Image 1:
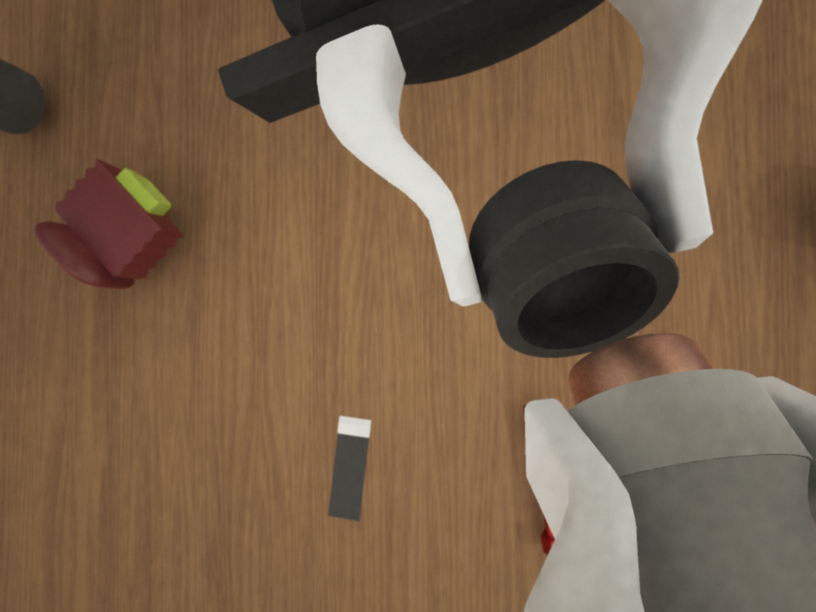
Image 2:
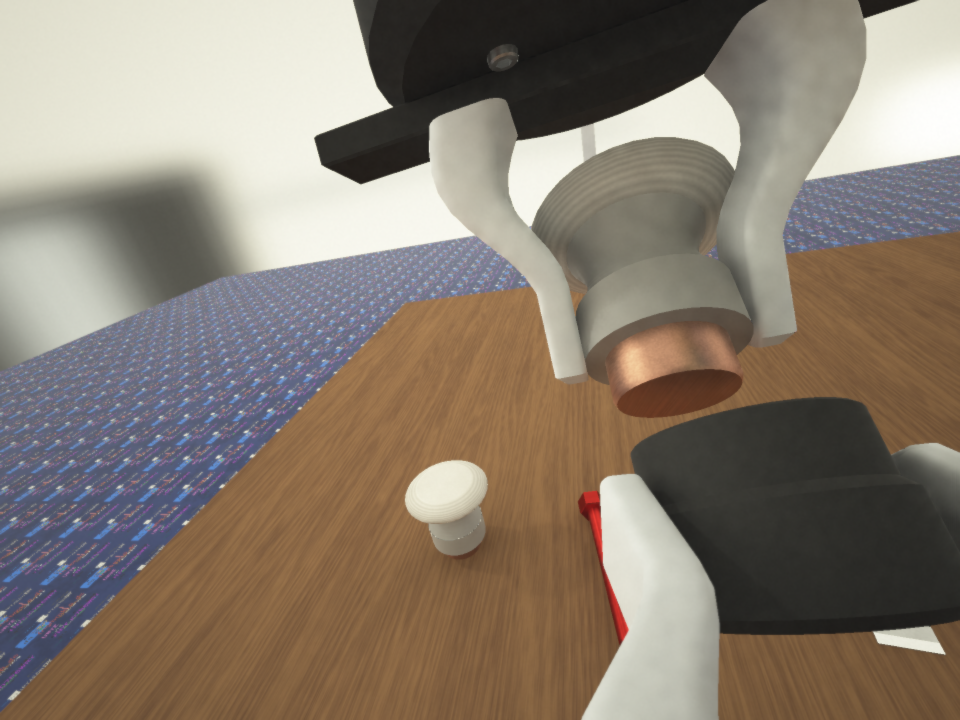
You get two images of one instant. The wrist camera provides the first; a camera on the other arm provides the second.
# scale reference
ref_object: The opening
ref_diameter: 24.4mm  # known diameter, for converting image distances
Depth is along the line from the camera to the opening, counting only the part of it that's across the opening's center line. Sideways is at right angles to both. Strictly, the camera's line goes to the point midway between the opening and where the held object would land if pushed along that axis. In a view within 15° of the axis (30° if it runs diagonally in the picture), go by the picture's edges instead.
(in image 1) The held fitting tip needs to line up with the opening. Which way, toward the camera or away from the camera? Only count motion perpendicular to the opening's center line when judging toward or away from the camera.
Toward

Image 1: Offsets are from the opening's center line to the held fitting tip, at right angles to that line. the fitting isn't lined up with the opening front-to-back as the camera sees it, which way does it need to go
forward, toward the camera

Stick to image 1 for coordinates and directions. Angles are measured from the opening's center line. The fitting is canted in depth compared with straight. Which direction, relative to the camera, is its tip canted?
Toward the camera

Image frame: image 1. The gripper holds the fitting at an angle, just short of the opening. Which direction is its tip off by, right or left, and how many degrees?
Right, 3 degrees

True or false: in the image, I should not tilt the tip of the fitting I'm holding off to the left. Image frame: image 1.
False
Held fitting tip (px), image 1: (628, 364)
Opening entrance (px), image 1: (584, 312)
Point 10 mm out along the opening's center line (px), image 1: (607, 358)
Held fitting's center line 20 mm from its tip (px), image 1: (686, 488)
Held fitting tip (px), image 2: (677, 396)
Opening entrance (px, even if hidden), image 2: (736, 435)
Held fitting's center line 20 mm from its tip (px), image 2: (650, 302)
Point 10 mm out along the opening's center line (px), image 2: (714, 376)
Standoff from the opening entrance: 9 mm
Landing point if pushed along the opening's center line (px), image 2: (693, 448)
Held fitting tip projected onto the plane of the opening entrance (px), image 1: (607, 323)

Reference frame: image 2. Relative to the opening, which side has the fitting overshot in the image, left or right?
Left

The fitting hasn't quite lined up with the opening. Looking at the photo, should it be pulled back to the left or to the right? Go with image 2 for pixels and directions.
It should be pulled back to the right.
